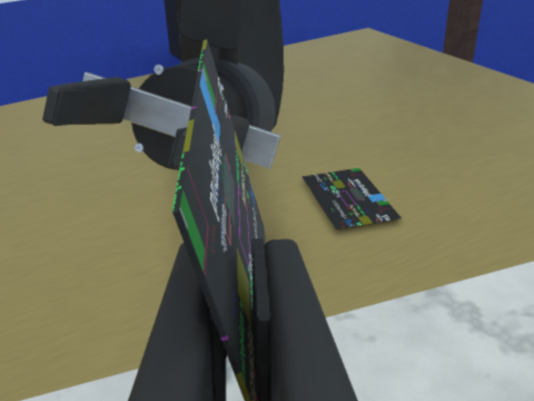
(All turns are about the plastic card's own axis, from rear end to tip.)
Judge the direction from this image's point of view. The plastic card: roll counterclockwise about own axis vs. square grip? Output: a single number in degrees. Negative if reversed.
15

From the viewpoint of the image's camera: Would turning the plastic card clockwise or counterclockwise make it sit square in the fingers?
Clockwise

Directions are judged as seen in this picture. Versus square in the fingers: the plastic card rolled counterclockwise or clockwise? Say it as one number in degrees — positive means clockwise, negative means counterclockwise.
-15
